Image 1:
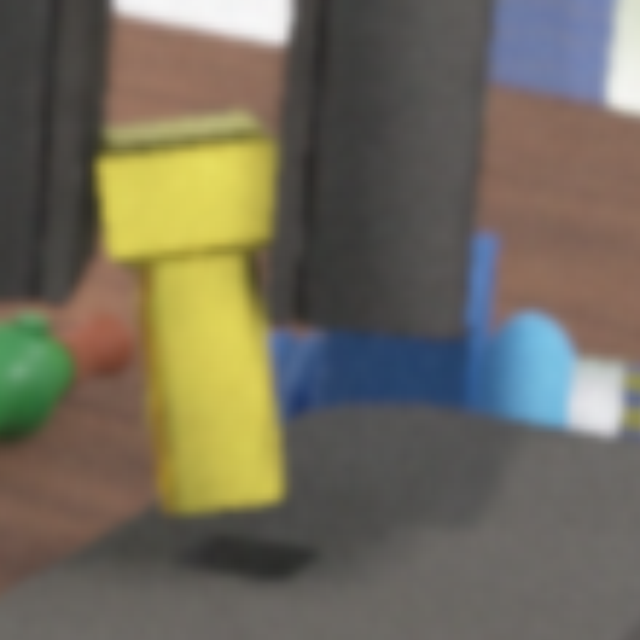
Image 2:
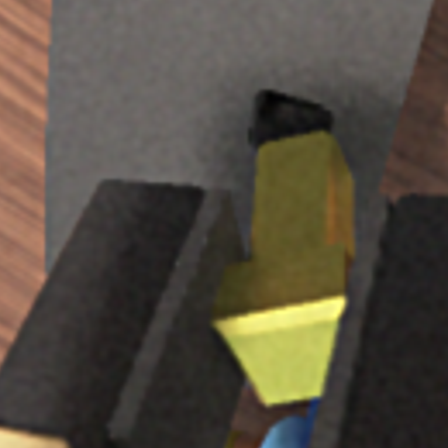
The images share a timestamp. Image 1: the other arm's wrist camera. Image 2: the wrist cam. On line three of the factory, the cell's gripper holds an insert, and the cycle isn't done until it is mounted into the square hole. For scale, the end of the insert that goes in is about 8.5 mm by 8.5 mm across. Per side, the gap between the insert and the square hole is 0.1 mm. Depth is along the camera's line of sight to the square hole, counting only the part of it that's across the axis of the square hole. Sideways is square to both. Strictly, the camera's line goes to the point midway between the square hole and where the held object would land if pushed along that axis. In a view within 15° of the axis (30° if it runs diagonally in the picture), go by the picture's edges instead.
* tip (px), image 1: (221, 495)
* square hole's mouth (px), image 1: (247, 557)
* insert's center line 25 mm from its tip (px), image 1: (181, 144)
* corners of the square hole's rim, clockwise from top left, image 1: (164, 564), (214, 531), (328, 551), (282, 585)
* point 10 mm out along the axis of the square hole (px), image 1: (257, 419)
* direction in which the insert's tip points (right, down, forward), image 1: [0.09, 0.99, 0.11]
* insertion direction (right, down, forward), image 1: [-0.09, 0.98, 0.16]
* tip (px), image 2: (305, 166)
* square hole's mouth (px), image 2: (289, 129)
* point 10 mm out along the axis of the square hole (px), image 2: (267, 187)
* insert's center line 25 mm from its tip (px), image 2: (301, 352)
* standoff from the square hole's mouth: 3.7 mm
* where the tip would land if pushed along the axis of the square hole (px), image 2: (313, 145)
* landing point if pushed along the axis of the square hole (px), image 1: (217, 545)

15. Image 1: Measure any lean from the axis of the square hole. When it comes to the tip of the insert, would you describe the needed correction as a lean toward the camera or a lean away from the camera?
Away

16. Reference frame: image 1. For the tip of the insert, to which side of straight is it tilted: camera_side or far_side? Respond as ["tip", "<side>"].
["tip", "camera_side"]

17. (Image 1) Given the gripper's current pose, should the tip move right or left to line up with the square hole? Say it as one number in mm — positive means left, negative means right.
-2.1

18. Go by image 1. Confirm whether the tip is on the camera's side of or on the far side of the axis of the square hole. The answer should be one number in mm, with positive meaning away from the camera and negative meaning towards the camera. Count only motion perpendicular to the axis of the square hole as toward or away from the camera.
+2.3

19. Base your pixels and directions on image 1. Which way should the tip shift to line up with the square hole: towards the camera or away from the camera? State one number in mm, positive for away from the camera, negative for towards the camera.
-2.3

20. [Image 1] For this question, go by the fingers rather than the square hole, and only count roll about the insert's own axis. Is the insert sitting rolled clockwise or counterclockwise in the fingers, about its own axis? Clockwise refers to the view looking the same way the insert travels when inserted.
counterclockwise

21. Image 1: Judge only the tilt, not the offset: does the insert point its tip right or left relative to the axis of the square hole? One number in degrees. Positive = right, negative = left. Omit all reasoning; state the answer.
+10.2

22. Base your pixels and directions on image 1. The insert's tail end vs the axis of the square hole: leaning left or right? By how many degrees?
left, 10.2°

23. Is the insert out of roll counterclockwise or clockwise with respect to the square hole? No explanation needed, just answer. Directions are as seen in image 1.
counterclockwise

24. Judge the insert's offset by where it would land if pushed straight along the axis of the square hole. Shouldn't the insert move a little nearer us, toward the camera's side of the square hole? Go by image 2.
Yes

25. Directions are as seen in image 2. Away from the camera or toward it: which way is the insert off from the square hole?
away
